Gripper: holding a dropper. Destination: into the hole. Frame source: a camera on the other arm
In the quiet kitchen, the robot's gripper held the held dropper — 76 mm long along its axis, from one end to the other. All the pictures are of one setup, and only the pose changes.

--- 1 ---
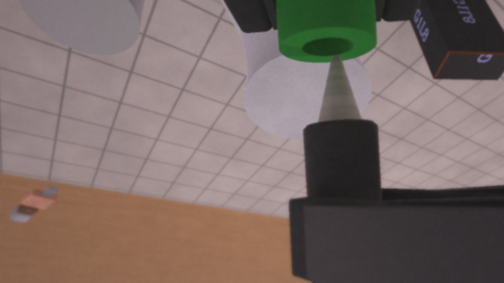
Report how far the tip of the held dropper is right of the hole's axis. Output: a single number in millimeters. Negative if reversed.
2
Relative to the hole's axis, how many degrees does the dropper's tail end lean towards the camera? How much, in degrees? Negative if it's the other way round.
0

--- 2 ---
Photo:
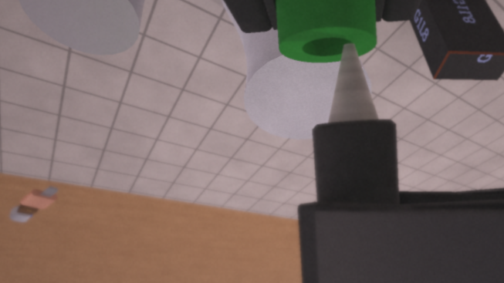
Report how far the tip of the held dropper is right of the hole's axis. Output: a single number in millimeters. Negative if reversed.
5
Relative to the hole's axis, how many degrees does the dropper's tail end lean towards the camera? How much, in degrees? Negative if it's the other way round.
-5

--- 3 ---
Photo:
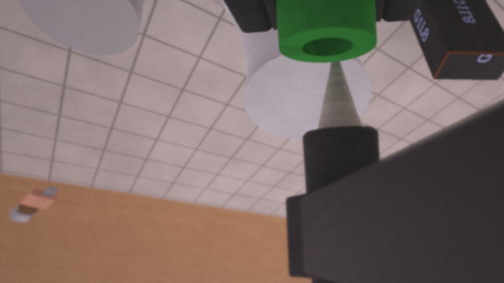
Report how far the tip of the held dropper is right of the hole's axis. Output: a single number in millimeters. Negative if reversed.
2
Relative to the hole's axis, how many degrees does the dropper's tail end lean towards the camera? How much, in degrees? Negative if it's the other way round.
0

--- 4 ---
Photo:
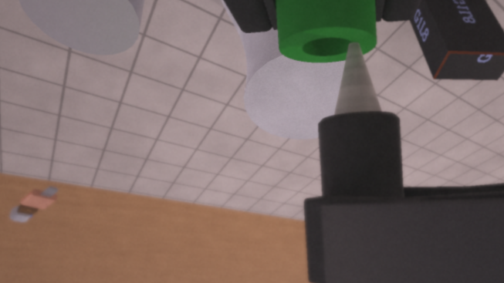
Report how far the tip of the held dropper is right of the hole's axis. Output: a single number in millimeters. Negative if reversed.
6
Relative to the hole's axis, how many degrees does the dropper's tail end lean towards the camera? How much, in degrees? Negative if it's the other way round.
0

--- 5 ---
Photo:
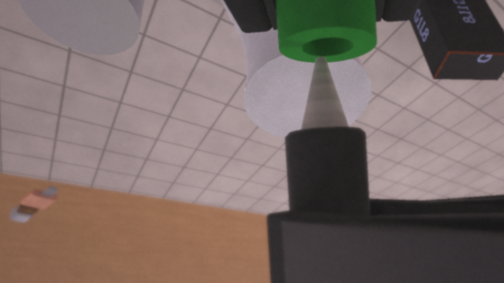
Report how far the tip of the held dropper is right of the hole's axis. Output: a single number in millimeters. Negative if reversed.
-2
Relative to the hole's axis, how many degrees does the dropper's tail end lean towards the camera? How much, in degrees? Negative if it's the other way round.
0

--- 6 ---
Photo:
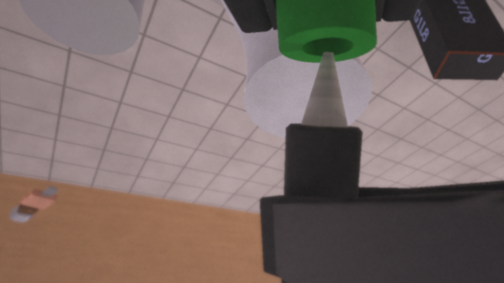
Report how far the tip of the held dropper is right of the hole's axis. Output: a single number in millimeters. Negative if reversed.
0
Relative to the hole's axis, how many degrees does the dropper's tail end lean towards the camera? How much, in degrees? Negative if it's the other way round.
-9

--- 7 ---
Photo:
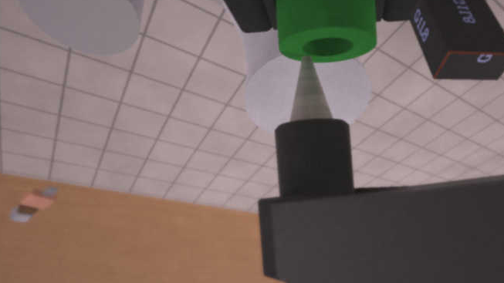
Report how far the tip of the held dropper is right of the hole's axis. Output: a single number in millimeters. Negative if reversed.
-5
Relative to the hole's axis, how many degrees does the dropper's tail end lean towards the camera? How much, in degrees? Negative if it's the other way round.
1

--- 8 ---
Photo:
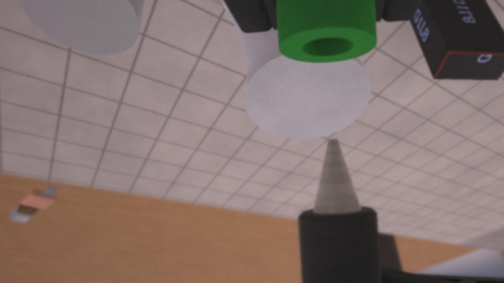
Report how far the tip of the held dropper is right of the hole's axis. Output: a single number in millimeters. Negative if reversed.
0
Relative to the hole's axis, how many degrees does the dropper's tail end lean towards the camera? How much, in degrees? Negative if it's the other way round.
0
